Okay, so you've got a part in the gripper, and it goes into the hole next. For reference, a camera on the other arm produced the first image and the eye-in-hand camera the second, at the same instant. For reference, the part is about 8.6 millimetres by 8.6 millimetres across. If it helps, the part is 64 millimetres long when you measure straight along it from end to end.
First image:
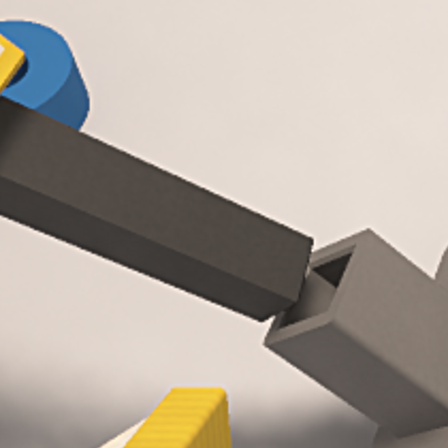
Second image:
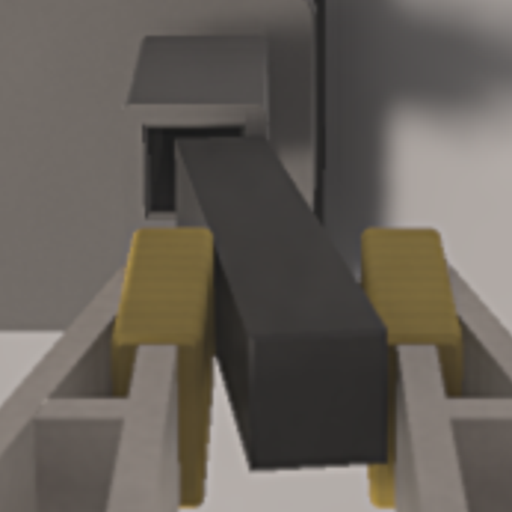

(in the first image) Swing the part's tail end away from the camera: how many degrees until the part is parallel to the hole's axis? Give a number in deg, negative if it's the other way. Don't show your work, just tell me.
-1
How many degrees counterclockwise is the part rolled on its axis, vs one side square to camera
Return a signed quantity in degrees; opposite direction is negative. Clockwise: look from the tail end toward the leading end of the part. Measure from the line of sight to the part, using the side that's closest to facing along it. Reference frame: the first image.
28
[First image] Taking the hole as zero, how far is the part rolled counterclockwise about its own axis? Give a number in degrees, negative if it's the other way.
0
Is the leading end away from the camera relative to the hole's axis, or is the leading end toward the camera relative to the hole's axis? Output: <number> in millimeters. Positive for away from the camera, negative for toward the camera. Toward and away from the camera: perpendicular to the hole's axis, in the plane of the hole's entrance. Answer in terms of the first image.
2.2
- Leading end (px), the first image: (289, 281)
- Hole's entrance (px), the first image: (316, 287)
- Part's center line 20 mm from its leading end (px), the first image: (132, 213)
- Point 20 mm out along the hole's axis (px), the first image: (182, 187)
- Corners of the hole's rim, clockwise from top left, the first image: (307, 266), (352, 248), (326, 308), (280, 325)
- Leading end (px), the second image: (220, 180)
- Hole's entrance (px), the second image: (194, 172)
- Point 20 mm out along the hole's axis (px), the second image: (183, 257)
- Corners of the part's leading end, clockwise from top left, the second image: (174, 138), (264, 135), (265, 223), (176, 226)
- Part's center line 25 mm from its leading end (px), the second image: (249, 245)
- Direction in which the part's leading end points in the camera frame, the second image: [-0.13, -0.11, 0.99]
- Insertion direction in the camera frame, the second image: [0.00, -0.27, 0.96]
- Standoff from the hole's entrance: 2.2 mm
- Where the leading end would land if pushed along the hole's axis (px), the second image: (221, 172)
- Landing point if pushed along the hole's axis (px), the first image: (303, 292)
